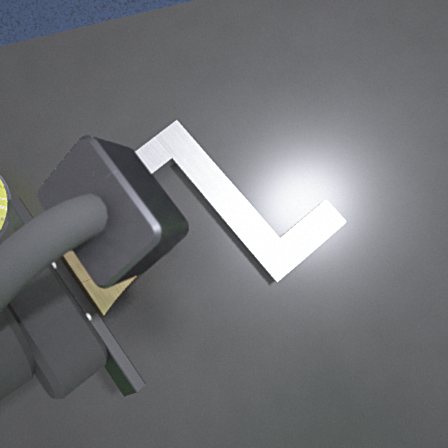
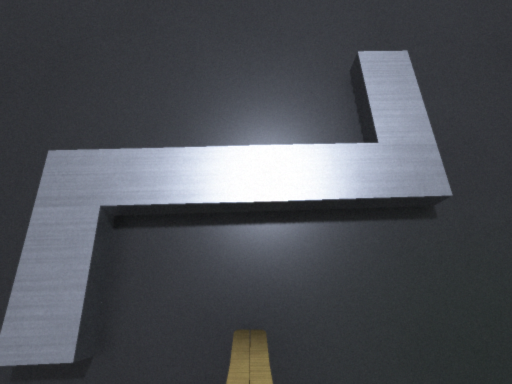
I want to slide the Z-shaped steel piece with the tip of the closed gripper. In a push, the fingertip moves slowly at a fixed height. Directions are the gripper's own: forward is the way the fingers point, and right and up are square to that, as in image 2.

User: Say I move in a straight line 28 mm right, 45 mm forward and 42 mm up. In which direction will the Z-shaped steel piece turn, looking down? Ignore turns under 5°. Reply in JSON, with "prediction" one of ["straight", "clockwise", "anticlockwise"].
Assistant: {"prediction": "anticlockwise"}
